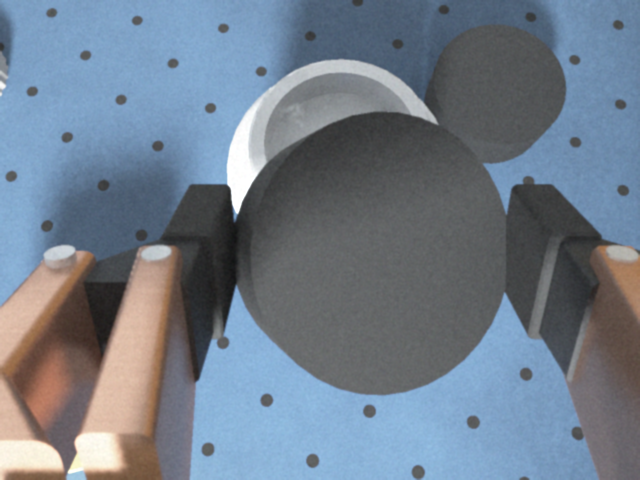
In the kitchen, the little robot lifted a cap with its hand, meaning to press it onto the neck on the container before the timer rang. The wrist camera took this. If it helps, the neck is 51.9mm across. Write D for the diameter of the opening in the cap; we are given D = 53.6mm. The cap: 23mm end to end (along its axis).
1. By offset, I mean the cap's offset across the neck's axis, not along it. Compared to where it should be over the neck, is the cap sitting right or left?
right
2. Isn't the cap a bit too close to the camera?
Yes
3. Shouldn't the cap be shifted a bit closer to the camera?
No
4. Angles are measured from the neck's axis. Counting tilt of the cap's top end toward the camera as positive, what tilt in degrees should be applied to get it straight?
-12.0°
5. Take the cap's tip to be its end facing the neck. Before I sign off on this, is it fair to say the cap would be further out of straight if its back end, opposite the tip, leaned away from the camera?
No
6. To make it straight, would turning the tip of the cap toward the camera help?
Yes
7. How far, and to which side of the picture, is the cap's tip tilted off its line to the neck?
19.9° to the left
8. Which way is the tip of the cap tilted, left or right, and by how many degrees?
Left, 19.9 degrees
